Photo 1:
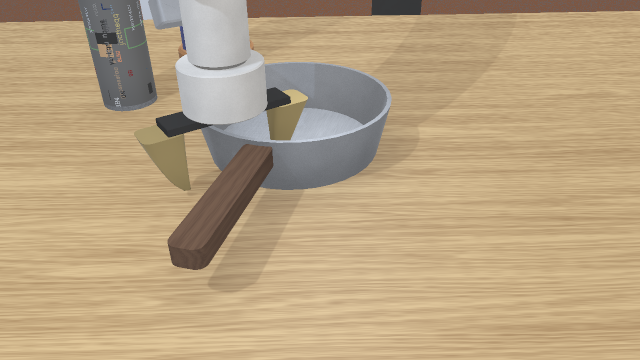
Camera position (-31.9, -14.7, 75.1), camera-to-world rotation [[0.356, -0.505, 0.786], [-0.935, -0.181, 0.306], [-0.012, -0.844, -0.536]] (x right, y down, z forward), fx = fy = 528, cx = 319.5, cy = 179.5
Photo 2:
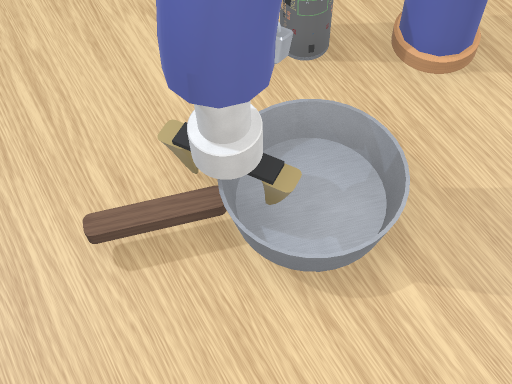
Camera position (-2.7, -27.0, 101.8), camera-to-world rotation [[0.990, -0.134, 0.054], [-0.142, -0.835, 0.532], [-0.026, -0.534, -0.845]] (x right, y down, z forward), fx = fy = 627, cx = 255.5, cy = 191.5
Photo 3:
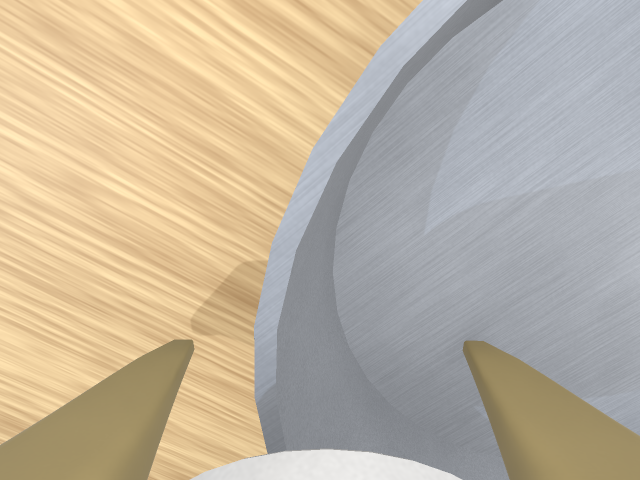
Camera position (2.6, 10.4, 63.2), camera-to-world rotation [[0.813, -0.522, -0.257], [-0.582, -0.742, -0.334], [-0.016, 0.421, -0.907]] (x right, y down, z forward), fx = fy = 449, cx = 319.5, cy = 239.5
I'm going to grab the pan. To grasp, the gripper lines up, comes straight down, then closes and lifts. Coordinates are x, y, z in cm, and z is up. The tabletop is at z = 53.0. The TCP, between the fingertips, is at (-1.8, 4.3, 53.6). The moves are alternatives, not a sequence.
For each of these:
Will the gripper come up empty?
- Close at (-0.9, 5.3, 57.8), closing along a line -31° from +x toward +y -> Yes.
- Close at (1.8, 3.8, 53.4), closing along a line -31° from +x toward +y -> Yes.
